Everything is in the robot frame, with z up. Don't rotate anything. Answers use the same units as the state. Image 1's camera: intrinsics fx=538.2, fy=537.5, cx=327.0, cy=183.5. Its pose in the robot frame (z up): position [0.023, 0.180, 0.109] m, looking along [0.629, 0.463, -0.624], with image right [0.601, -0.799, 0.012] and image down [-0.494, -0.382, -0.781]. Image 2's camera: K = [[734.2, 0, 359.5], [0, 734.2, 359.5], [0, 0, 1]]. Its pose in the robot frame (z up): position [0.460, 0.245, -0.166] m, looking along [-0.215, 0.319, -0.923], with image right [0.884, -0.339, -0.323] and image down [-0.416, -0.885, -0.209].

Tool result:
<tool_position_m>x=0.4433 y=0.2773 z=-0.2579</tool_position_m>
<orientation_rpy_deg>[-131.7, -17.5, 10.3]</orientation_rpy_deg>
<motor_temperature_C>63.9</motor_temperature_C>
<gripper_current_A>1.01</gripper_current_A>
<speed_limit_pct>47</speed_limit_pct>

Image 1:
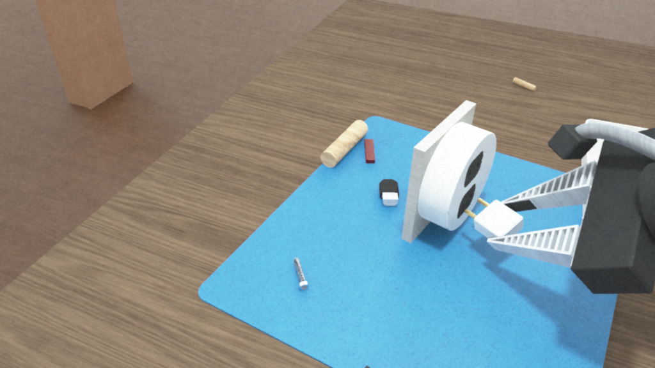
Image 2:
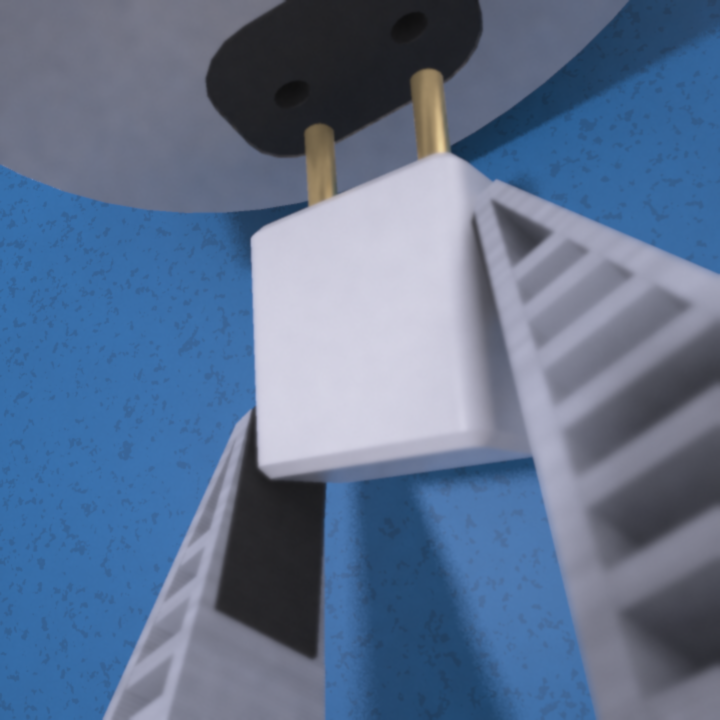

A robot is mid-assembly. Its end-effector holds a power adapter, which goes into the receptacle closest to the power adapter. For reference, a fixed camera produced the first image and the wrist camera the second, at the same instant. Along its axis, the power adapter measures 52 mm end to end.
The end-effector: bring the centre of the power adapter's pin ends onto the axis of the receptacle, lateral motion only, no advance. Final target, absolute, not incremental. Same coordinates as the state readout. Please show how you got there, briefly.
Now at x=0.4433 y=0.2773 z=-0.2579
Move by x=0.0000 y=0.0000 z=0.0020
x: 0.4433 + 0.0000 = 0.4433
y: 0.2773 + 0.0000 = 0.2773
z: -0.2579 + 0.0020 = -0.2559
=> x=0.4433 y=0.2773 z=-0.2559
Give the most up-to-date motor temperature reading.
63.9 C
